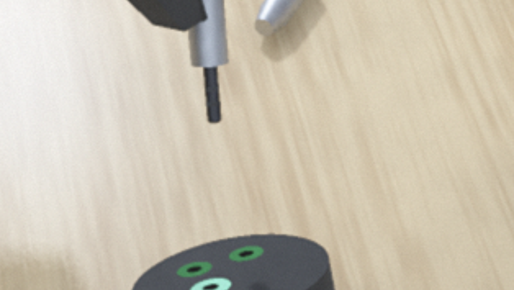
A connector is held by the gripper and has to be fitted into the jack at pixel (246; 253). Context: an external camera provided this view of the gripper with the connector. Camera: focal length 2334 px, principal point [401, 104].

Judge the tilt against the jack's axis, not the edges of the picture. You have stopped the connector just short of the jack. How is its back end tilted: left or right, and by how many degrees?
Right, 6°
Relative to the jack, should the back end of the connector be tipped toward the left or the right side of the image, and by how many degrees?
Toward the left side, 6 degrees
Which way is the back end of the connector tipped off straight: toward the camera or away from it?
The back end is tipped away from the camera.
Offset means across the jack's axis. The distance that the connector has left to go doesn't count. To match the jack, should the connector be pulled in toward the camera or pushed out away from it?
Pulled in
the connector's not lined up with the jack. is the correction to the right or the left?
to the right
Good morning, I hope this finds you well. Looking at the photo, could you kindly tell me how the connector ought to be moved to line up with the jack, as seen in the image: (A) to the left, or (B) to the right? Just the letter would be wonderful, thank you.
B
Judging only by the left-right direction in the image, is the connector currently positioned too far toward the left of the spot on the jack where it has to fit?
Yes
